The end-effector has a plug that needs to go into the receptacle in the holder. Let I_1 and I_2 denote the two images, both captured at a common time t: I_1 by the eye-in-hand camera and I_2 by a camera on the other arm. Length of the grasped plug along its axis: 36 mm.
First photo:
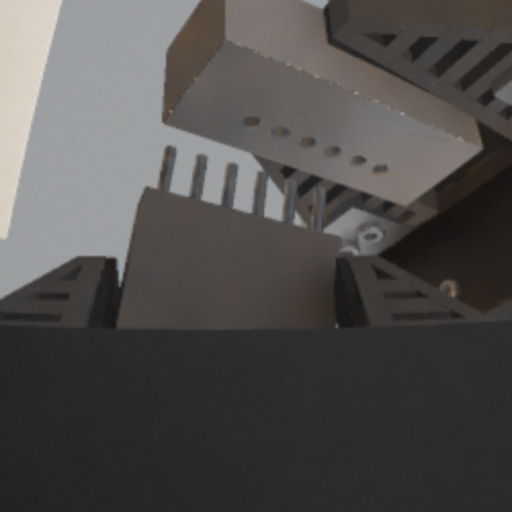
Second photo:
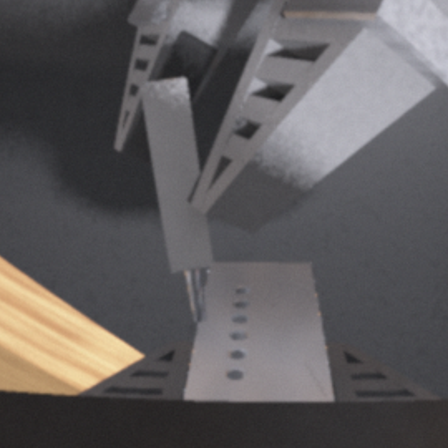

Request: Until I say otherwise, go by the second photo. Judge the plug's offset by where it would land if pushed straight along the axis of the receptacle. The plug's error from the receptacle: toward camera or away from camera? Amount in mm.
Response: Away from camera, 9 mm.

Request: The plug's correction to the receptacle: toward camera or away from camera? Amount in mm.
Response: Toward camera, 9 mm.

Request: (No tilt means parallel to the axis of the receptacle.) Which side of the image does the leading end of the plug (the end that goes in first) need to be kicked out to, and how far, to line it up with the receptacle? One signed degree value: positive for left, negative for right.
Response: 6°

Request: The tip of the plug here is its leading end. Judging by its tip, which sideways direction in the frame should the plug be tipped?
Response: Left

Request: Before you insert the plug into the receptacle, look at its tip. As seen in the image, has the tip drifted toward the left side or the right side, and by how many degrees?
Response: The right side, 6 degrees

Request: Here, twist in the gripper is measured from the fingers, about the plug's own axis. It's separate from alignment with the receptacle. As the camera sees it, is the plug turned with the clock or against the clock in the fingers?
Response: with

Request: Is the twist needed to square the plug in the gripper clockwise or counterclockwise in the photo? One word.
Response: counterclockwise

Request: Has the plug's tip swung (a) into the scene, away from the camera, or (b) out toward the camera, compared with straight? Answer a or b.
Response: b

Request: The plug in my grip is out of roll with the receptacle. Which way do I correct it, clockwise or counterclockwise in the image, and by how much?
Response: Clockwise, by 12°.

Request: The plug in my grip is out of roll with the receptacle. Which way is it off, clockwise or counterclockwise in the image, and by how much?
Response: Counterclockwise, by 12°.

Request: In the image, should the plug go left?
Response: No

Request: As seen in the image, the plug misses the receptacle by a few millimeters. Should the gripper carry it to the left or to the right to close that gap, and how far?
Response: To the right, 7 mm
